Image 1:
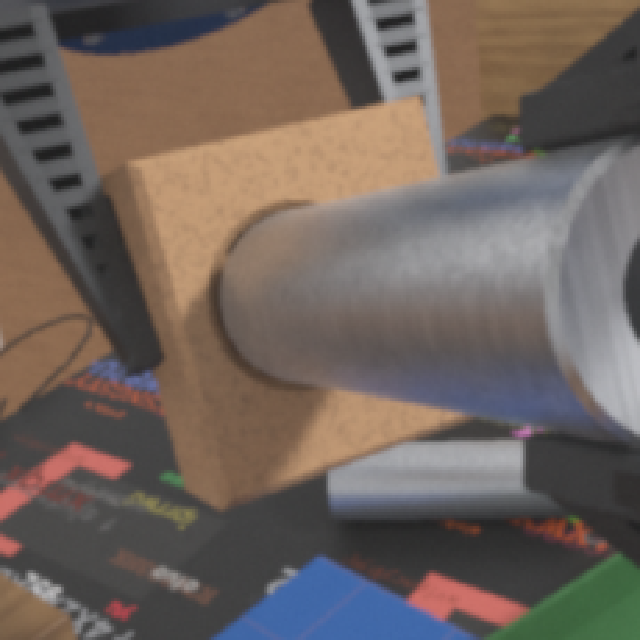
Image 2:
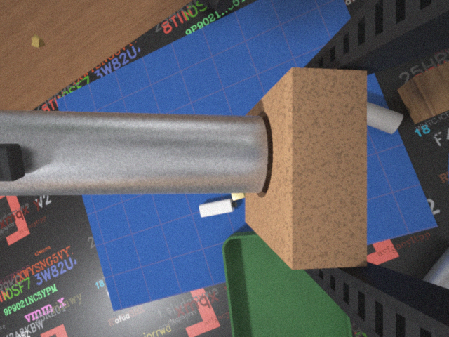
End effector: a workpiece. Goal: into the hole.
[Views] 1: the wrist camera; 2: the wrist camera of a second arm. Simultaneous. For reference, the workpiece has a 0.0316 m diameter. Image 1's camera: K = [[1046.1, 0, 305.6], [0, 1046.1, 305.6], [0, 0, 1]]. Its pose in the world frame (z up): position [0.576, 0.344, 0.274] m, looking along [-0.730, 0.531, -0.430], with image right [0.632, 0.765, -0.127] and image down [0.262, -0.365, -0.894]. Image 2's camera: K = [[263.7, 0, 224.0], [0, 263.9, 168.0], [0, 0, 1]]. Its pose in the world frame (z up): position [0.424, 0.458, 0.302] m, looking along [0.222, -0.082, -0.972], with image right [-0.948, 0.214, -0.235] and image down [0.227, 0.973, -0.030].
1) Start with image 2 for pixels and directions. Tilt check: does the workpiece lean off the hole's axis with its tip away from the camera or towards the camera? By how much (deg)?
0°

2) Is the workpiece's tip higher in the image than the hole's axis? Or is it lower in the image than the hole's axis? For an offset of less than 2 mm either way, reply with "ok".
ok

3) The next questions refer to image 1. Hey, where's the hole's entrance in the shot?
[299, 295]

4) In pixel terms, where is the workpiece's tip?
[301, 295]

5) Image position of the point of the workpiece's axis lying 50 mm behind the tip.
[435, 293]

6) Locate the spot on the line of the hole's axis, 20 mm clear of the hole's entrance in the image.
[343, 295]

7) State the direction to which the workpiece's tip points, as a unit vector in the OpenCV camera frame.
[-0.38, 0.00, 0.93]

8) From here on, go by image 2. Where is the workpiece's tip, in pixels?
[257, 154]

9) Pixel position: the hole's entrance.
[260, 154]

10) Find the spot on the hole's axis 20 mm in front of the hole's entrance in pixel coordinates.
[212, 154]

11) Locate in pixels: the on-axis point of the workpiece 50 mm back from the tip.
[132, 154]

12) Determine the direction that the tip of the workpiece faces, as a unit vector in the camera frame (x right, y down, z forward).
[0.99, 0.00, 0.12]

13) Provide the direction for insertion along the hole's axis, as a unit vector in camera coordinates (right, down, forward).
[0.99, 0.00, 0.12]

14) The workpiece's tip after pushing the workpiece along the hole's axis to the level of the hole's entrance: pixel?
[260, 154]

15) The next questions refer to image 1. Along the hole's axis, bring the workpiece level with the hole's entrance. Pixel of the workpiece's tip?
[299, 295]
